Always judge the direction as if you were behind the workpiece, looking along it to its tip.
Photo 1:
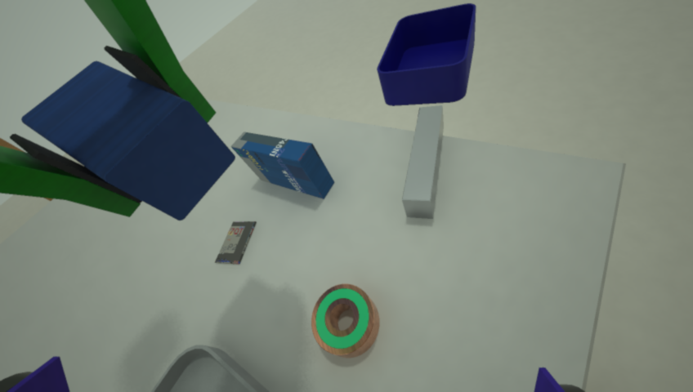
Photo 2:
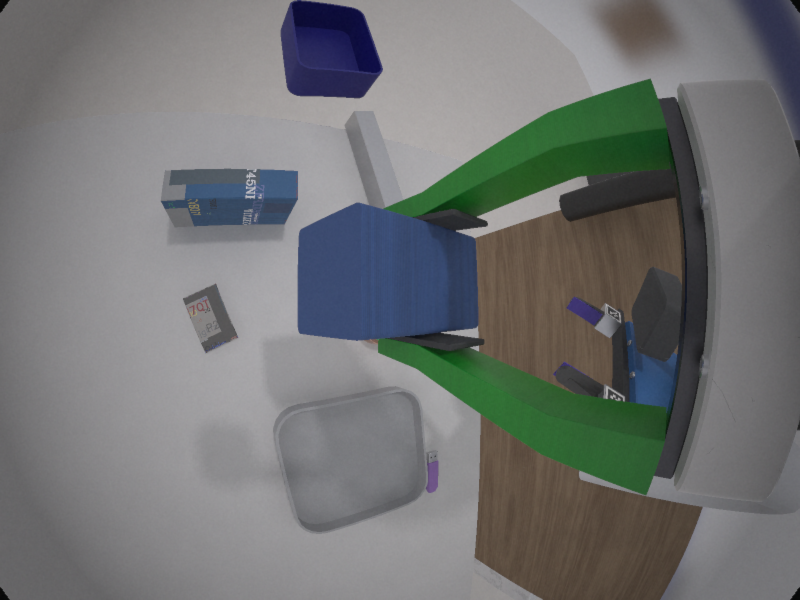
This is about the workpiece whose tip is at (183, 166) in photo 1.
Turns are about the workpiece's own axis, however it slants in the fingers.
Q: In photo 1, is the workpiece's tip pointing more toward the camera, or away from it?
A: toward
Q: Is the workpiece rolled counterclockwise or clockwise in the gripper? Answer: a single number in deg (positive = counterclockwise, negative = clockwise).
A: 4
